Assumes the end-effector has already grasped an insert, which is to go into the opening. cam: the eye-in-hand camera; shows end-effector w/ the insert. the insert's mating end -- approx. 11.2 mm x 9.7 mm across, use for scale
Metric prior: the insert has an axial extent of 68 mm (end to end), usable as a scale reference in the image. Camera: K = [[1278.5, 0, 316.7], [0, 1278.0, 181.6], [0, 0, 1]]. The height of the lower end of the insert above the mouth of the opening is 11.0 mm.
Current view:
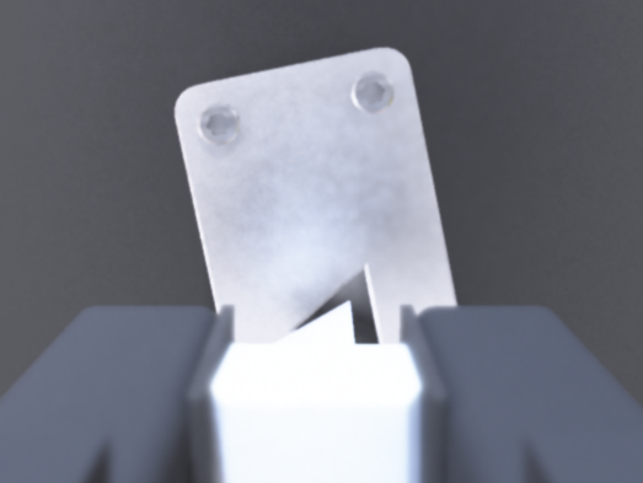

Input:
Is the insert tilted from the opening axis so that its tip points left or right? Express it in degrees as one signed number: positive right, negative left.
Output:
1
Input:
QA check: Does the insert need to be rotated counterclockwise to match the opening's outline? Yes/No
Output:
Yes
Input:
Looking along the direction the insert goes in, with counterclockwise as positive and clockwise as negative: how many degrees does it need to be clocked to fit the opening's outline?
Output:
12°
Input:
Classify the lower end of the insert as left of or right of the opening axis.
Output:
left
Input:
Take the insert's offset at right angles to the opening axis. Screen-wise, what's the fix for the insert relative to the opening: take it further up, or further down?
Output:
Take it further up on the screen.
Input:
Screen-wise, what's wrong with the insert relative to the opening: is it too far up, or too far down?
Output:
It's too far down on the screen.
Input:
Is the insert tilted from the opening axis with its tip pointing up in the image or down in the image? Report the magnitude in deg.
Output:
down, 4 degrees
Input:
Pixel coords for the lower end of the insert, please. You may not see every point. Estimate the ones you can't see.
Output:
(323, 345)
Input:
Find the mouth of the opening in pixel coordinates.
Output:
(347, 319)
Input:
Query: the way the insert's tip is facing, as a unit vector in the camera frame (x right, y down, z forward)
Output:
[0.01, -0.03, 1.00]
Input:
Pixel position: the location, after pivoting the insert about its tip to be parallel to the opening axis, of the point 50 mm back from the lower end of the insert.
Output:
(326, 475)
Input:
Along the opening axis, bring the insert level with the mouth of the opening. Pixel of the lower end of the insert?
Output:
(323, 326)
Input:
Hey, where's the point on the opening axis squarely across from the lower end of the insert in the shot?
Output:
(349, 337)
